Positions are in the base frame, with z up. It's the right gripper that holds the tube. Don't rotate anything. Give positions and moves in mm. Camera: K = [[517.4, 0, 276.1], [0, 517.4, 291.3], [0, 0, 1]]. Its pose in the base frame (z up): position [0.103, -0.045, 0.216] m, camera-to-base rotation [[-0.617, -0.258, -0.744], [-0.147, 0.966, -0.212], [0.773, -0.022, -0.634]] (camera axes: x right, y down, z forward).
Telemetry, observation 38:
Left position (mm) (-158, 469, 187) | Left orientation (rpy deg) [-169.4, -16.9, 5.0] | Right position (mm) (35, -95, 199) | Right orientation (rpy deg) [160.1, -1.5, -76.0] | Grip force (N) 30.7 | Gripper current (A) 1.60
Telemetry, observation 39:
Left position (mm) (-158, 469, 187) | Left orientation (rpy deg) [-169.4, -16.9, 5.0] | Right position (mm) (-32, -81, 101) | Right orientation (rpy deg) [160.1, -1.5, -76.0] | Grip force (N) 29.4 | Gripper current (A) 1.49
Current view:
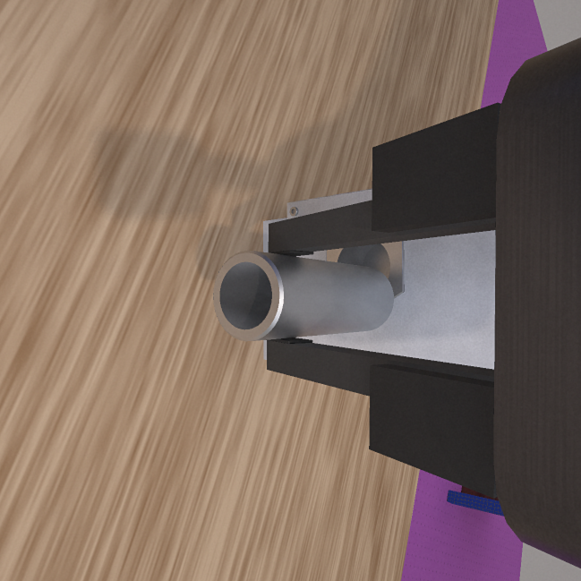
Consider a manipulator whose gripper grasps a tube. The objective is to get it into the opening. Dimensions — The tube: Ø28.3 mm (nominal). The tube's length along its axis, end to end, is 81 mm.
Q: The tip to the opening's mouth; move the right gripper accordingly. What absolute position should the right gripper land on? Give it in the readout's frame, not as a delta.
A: (-40, -98, 94)

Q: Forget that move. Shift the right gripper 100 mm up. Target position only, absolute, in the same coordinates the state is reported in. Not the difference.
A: (-32, -81, 201)

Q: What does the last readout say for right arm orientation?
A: [160.1, -1.5, -76.0]
